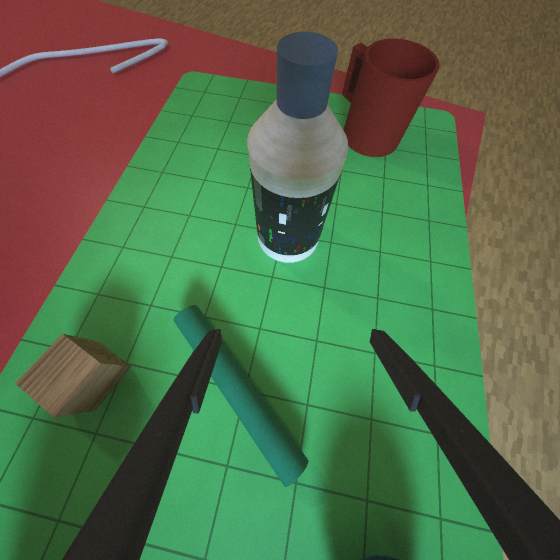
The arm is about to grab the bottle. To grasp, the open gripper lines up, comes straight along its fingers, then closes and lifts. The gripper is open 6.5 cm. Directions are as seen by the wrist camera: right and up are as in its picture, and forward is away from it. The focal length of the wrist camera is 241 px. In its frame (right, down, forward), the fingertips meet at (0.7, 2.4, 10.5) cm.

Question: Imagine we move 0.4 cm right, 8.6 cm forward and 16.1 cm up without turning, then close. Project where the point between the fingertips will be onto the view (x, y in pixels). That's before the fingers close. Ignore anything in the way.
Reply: (293, 107)

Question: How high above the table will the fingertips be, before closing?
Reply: 9.3 cm

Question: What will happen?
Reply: It's held firmly, and lifts cleanly.
